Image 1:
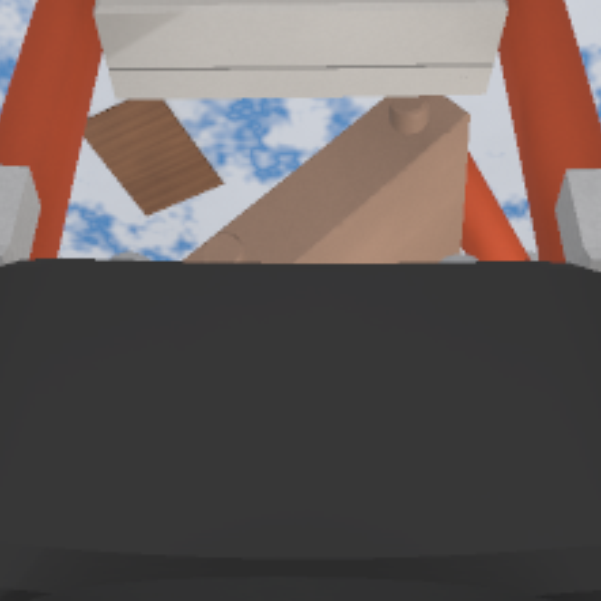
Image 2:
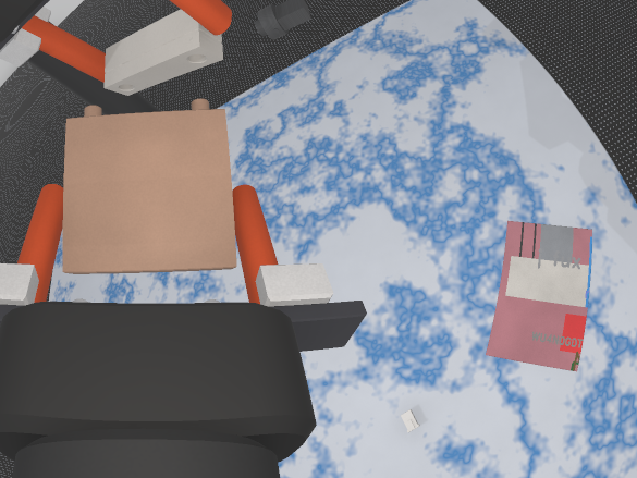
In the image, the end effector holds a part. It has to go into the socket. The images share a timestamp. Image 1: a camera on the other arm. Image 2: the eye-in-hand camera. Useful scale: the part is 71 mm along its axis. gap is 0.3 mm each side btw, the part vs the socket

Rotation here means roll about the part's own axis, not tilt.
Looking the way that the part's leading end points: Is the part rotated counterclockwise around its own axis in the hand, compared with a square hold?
yes

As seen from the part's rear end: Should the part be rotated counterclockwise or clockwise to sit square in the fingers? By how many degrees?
clockwise, 5°

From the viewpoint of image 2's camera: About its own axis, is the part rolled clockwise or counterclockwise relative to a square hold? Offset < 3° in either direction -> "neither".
counterclockwise
